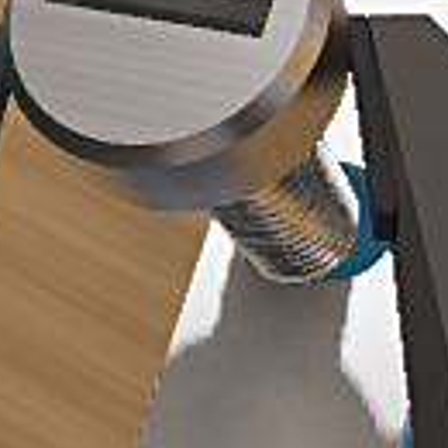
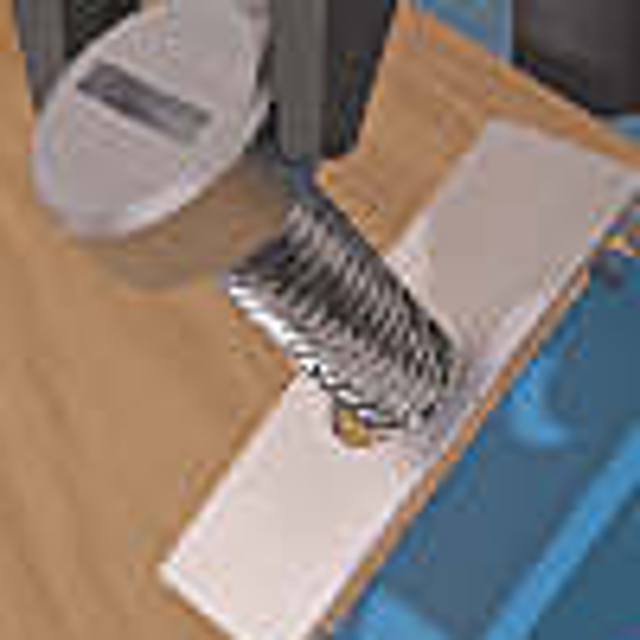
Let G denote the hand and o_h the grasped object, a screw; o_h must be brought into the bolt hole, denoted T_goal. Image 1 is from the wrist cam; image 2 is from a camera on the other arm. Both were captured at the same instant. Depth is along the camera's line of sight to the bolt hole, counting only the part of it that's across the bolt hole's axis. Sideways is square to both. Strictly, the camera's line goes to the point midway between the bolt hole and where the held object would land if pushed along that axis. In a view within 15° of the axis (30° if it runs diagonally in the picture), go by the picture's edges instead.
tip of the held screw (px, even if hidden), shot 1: (297, 225)
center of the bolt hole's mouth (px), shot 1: (332, 219)
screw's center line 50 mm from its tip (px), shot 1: (214, 91)
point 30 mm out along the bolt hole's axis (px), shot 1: (321, 143)
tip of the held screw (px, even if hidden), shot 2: (404, 381)
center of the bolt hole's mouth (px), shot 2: (380, 390)
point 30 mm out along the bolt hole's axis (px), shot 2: (264, 291)
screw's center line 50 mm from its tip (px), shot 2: (238, 204)
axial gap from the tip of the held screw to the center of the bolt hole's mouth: 1.4 mm
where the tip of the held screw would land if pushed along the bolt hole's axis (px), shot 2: (409, 386)
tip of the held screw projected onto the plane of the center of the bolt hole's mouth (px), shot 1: (298, 228)

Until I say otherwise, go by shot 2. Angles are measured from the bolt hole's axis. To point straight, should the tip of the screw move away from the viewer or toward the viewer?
toward

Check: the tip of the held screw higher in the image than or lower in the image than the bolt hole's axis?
higher

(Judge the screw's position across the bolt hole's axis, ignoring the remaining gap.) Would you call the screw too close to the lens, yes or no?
Yes

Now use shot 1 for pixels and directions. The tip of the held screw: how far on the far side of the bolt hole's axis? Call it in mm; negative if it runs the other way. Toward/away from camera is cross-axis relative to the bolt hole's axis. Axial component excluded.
-0.5
